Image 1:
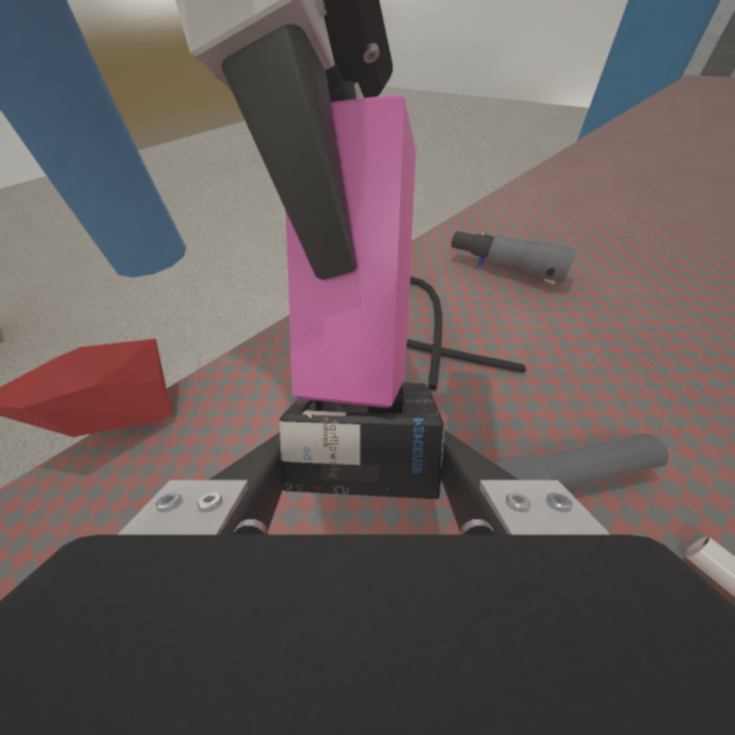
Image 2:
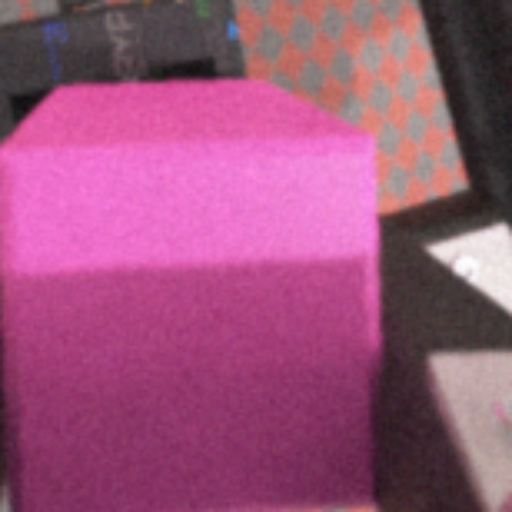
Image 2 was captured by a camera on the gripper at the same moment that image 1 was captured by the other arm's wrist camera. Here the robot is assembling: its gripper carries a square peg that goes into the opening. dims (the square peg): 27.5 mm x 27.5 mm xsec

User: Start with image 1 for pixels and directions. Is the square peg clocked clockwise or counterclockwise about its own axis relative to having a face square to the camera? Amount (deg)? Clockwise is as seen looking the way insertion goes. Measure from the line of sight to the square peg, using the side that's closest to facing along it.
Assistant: 15 degrees clockwise

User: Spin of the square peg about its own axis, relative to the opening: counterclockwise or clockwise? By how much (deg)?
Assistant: 9 degrees clockwise

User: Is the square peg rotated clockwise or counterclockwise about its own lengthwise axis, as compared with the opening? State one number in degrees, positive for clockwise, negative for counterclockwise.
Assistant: 9

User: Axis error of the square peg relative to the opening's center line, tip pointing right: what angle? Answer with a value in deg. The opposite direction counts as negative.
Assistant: -1

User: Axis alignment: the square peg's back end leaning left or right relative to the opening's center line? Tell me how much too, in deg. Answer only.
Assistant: 1 degree right

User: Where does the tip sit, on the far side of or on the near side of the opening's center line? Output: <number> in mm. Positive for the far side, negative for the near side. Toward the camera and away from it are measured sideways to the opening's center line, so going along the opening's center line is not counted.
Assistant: -4.4

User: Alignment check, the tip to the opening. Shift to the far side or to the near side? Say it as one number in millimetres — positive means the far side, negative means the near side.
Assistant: 4.4

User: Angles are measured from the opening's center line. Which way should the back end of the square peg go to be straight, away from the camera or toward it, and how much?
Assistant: Away from the camera, 3 degrees.

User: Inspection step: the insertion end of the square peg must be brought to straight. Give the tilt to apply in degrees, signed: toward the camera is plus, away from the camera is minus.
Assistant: 3°
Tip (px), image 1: (354, 389)
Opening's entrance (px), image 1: (358, 397)
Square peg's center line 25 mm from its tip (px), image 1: (355, 306)
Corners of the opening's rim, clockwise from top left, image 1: (322, 384), (402, 386), (406, 414), (301, 410)
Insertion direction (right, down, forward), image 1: [0.00, 0.98, 0.20]
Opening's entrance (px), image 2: (131, 178)
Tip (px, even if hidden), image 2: (163, 182)
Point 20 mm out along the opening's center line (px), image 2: (124, 207)
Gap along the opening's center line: 3.9 mm
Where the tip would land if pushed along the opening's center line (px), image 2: (164, 177)
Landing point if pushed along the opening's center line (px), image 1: (354, 401)
